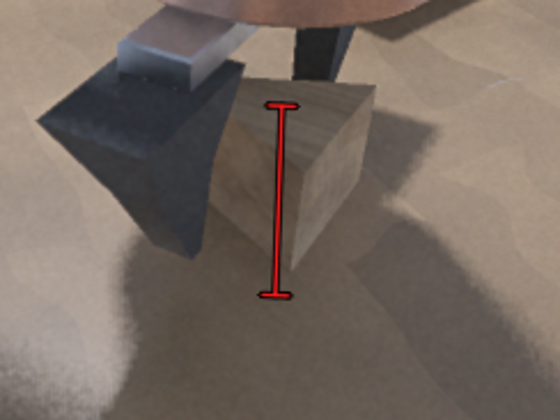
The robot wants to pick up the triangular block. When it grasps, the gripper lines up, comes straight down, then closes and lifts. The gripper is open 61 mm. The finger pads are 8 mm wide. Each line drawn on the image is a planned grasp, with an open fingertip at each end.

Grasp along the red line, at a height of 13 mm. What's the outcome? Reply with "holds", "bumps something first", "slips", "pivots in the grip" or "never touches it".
holds
